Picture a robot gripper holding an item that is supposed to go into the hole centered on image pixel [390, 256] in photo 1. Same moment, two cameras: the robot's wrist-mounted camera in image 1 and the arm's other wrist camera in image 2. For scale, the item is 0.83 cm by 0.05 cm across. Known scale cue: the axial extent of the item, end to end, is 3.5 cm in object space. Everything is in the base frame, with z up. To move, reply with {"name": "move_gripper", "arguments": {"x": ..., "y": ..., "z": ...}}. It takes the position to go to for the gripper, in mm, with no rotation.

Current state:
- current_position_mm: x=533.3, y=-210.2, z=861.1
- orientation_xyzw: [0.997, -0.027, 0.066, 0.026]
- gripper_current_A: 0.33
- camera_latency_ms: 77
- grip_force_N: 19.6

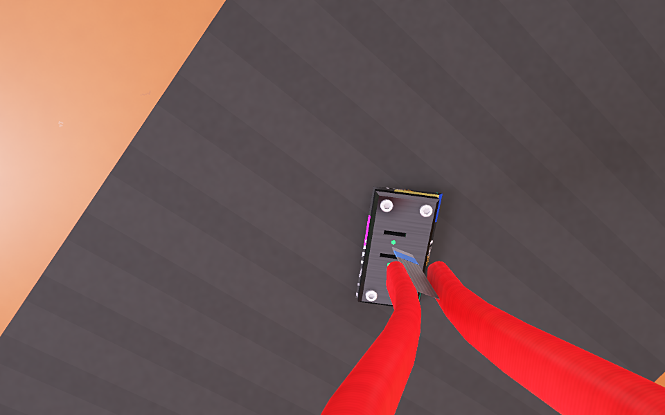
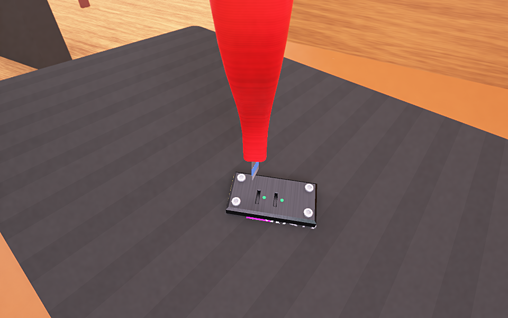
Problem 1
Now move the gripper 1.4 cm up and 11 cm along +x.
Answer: {"name": "move_gripper", "arguments": {"x": 643.3, "y": -210.2, "z": 875.1}}
